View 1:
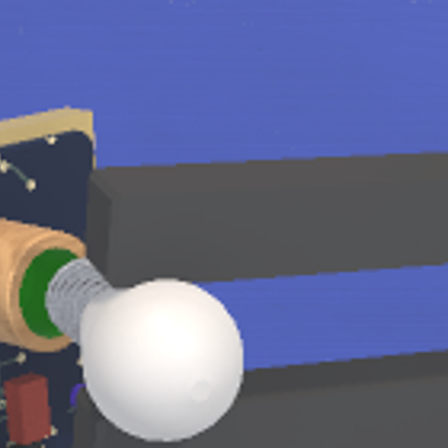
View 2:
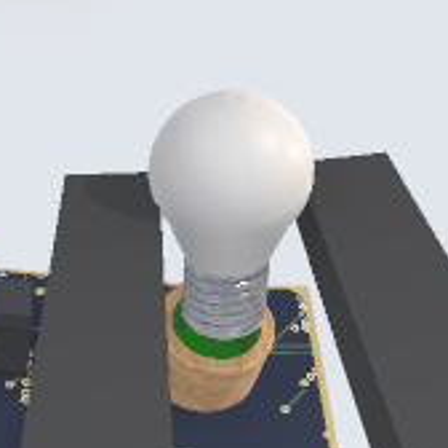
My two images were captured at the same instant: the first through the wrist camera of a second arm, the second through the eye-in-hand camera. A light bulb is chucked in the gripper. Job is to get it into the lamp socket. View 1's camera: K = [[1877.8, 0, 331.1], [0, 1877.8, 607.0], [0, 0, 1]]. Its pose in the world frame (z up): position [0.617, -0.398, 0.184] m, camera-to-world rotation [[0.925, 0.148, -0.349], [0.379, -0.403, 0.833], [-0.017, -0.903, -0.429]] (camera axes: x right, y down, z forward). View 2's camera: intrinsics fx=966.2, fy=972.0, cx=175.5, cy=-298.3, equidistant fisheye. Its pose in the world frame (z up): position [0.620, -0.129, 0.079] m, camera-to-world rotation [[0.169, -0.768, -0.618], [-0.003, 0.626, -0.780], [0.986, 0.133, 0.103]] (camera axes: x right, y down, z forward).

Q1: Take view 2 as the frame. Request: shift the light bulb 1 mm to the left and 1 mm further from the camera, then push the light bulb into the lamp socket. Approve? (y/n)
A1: No. Swing the light bulb's rear end 13° to the right and 14° nearer to the camera, pivoting on its leading end. Then make that move, and slide it straight in.
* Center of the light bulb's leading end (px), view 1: (81, 295)
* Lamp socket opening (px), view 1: (54, 293)
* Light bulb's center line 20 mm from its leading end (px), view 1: (144, 345)
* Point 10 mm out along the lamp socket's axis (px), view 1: (101, 304)
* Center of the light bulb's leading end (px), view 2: (223, 315)
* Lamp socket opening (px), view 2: (216, 322)
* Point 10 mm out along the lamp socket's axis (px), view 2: (230, 285)
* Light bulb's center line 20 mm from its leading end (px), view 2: (229, 204)
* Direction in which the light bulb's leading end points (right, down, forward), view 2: [-0.02, 1.00, 0.06]
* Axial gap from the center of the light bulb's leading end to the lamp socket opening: 4 mm
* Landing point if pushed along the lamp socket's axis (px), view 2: (218, 330)
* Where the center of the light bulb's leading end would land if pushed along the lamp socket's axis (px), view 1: (61, 290)

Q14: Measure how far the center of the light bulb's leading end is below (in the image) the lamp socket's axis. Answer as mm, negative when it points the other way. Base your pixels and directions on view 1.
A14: -1
